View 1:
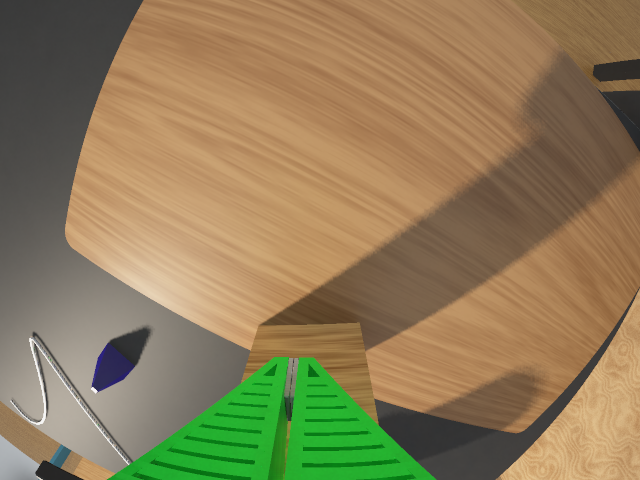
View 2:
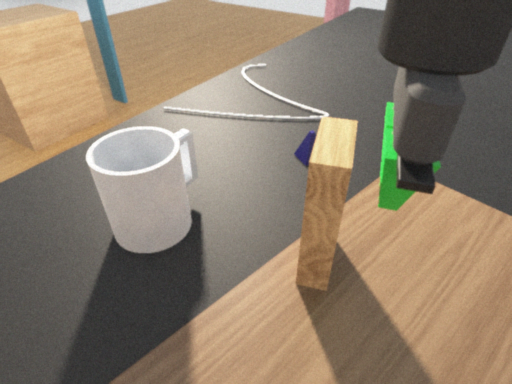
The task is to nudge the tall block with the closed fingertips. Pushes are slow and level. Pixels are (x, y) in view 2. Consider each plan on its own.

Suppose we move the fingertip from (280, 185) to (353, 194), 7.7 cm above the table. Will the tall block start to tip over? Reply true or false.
true

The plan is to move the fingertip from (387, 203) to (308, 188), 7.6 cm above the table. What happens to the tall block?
It starts to tip over.
